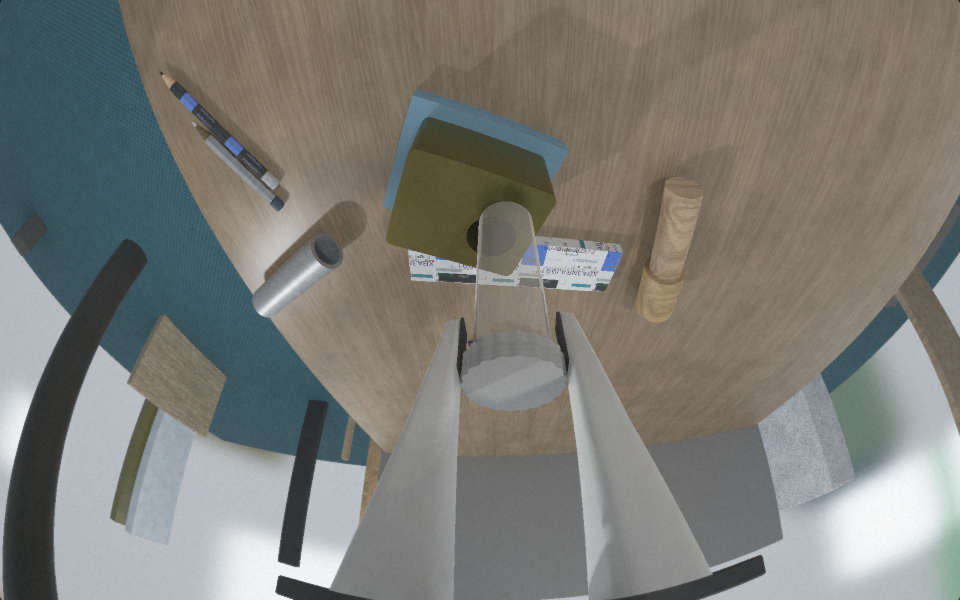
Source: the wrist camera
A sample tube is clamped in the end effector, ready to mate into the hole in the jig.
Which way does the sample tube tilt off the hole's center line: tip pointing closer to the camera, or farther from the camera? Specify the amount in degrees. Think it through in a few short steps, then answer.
If it were straight, the sample tube would be seen about 37° from end-on
It's seen about 32° from end-on
Its back end leans 37 - 32 = 5° closer to the camera, so its tip points farther from the camera
=> 5 deg farther
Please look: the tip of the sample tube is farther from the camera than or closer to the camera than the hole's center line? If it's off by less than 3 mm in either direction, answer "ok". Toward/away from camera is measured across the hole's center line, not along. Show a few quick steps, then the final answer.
Tip at (505, 223), hole at (491, 237)
Gap along the axis ≈ 9.6 mm
Pushed straight in, it lands at (505, 213)
Its miss has a component of 23.7 px closer to the camera
Scale that way ≈ 1.42 px/mm
Offset = 23.7 / 1.42 = 16.7 mm
=> closer
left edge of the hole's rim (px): (466, 238)
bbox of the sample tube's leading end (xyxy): [481, 202, 529, 243]
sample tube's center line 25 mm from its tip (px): (507, 252)
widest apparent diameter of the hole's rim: 50 px
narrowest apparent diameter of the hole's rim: 39 px
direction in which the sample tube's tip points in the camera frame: [0.02, -0.70, 0.71]
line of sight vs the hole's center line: 39 deg
